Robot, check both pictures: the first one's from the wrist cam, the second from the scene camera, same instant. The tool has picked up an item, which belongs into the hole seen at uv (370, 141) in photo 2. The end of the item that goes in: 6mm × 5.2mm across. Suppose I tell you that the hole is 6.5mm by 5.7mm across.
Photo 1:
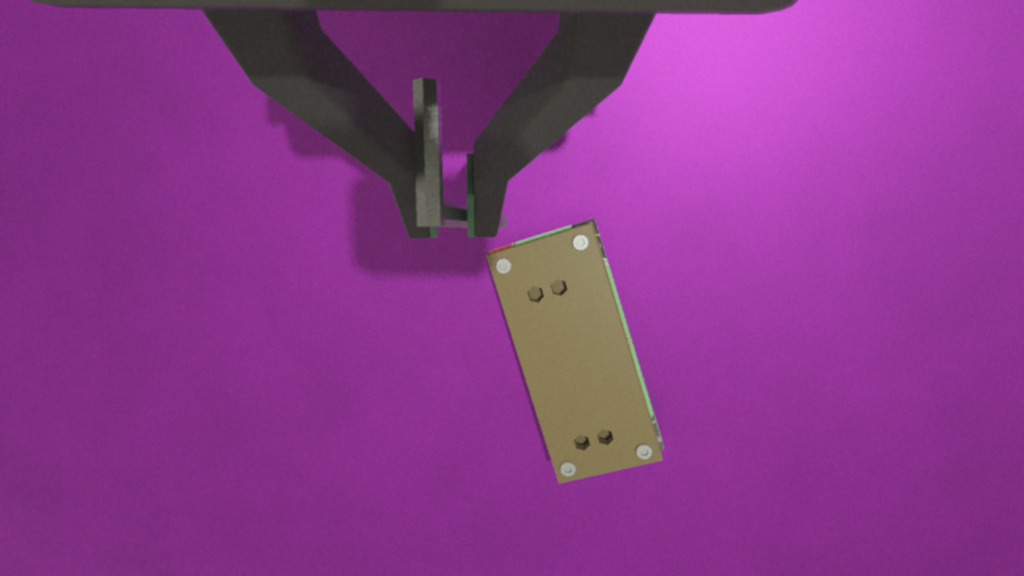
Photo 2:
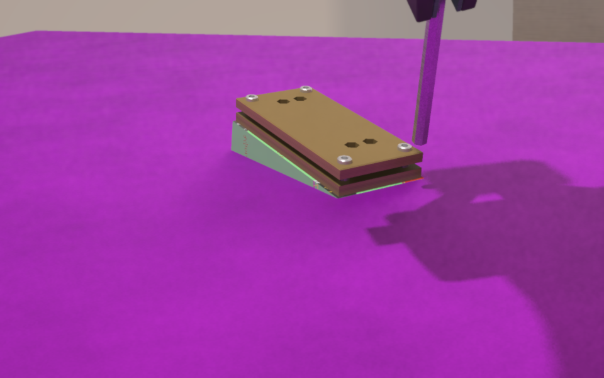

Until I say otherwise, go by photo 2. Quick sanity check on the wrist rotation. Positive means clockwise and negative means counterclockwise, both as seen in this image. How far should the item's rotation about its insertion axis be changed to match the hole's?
-16.3°
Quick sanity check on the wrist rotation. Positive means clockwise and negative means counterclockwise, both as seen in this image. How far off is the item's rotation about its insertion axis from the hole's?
16.3°
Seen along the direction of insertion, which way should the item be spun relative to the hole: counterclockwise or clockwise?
It should be spun counterclockwise.
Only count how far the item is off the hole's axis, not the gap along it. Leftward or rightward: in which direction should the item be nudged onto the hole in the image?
Leftward
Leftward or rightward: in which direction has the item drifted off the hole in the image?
Rightward
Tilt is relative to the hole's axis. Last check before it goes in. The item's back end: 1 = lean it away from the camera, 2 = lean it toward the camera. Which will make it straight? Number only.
1
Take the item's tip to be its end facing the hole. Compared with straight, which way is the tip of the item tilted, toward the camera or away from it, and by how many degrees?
Away from the camera, 2.9°
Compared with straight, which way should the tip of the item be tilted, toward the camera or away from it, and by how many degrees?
Toward the camera, 2.9°
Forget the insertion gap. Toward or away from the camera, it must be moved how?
Away from the camera
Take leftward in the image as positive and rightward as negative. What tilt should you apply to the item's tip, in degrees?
-1.7°
